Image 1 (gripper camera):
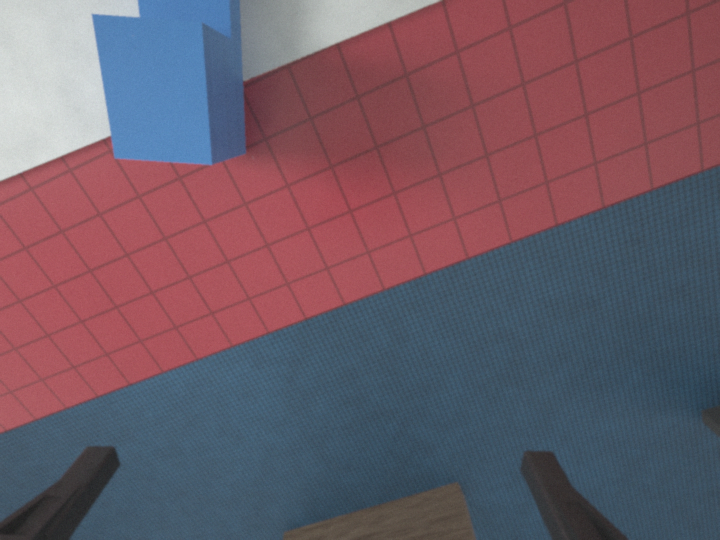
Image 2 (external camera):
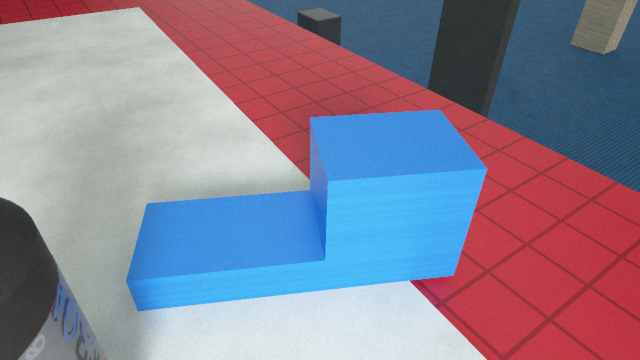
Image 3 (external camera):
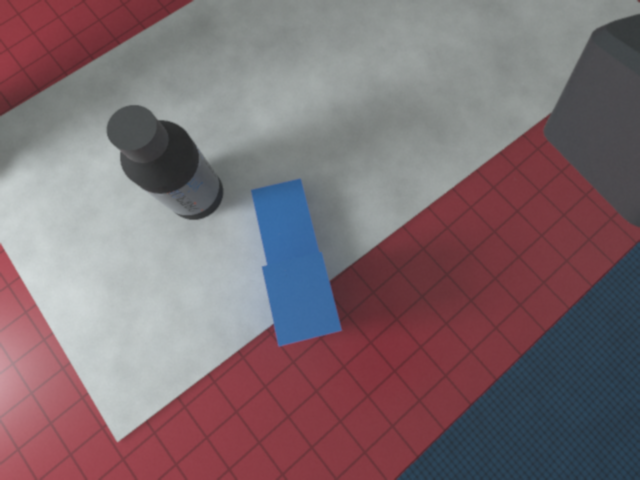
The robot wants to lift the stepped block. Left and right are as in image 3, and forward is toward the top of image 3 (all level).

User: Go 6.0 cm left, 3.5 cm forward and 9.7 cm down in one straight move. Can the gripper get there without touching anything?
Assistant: Yes.
